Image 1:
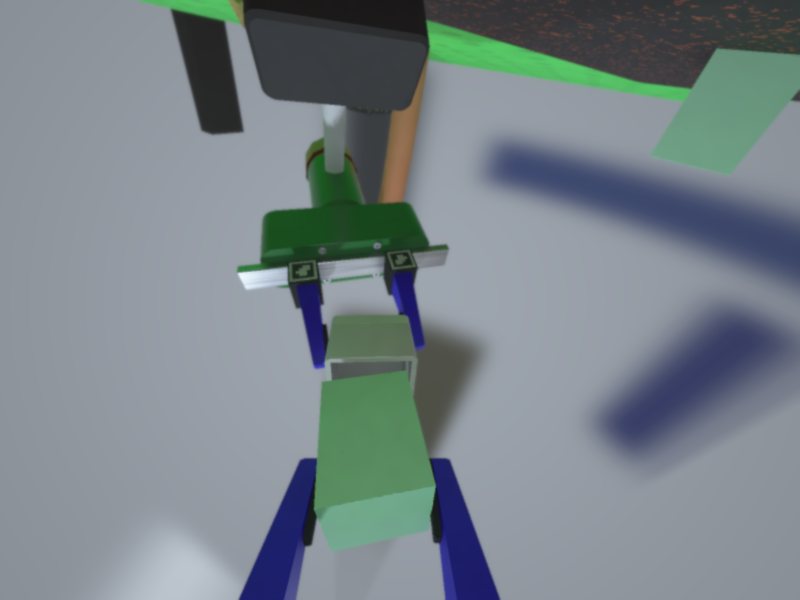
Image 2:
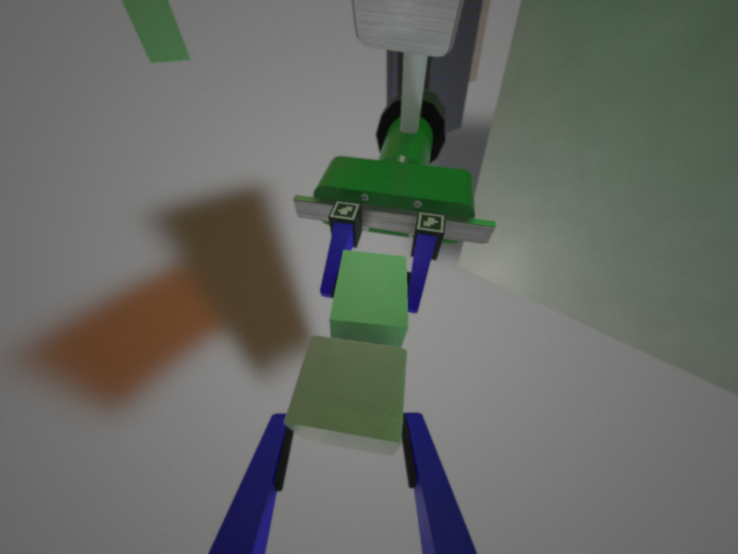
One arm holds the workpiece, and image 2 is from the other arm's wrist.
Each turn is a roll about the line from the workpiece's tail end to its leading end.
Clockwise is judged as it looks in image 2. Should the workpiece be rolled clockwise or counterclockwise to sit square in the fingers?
counterclockwise
